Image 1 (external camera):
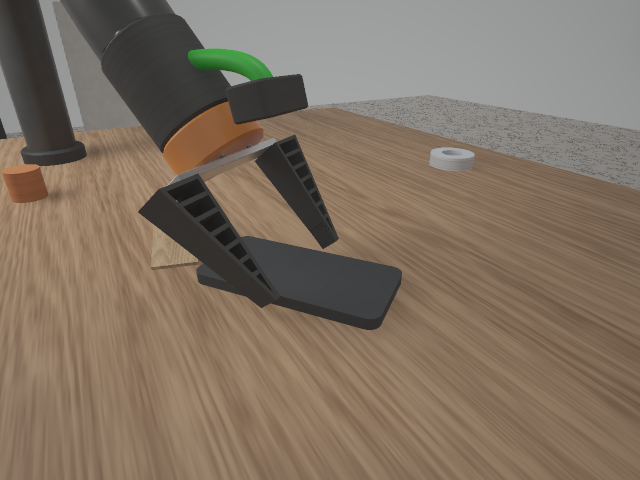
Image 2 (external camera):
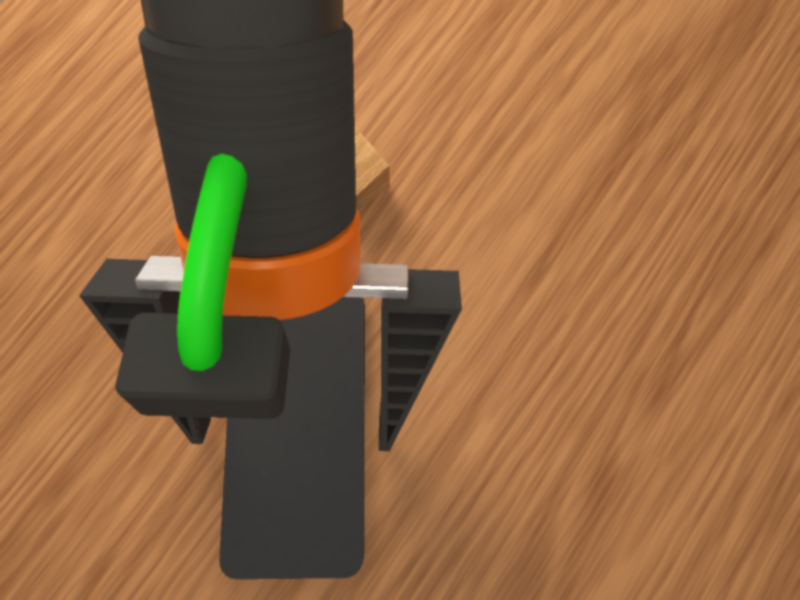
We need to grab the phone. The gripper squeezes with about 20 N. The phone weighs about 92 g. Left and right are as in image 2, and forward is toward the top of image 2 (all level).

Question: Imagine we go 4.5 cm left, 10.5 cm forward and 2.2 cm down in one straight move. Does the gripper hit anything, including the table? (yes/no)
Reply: yes
